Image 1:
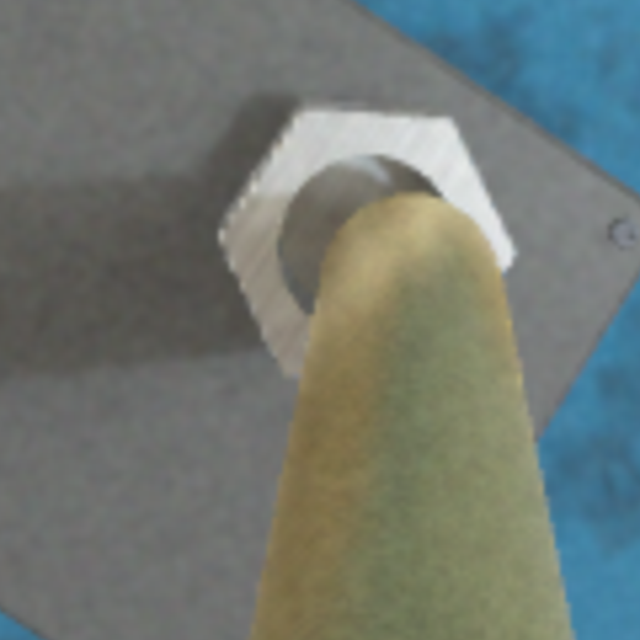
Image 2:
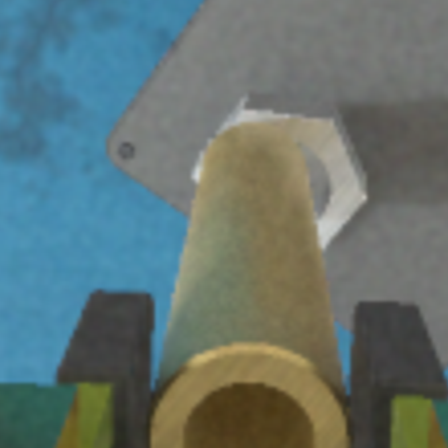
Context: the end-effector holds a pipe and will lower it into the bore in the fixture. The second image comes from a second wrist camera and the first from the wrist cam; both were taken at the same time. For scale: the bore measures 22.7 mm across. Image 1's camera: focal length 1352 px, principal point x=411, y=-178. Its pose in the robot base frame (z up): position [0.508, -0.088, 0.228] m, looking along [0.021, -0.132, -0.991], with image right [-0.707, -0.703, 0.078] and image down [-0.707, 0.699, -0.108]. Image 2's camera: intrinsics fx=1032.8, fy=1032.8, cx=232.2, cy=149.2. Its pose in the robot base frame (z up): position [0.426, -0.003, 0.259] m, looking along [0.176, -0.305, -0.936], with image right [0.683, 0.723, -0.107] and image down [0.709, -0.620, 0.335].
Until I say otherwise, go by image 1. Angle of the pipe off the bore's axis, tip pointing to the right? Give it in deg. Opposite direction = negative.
4
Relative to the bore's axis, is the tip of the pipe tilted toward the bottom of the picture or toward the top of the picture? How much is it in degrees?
6 degrees up
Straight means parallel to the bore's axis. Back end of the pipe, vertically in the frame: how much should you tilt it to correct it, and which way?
6°, up
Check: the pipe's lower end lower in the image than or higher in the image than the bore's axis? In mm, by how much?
4.1 mm lower
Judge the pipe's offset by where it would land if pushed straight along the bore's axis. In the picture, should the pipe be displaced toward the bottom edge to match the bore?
No
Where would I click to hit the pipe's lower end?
x=411, y=284
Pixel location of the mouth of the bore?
x=368, y=245
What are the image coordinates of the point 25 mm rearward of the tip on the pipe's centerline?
x=411, y=365
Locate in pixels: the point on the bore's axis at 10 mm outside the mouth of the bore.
x=372, y=263
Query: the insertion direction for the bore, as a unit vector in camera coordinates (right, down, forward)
[-0.08, 0.11, 0.99]
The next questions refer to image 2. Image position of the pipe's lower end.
x=253, y=173
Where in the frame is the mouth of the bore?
x=278, y=187
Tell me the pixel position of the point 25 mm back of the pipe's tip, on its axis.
x=253, y=207
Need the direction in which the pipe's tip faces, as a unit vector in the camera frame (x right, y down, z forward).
[0.02, -0.24, 0.97]
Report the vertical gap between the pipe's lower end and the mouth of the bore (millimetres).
3.0
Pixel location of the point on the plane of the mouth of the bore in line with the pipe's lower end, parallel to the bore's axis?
x=255, y=168
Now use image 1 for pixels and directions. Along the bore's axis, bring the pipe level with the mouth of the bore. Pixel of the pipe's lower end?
x=409, y=278
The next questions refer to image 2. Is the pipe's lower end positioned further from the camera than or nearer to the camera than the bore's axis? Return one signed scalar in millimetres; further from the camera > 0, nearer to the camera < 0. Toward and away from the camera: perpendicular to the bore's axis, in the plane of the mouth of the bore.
-3.3
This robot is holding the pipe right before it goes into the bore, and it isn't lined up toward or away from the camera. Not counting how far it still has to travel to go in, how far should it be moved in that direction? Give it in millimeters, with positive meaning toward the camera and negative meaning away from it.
-3.3 mm
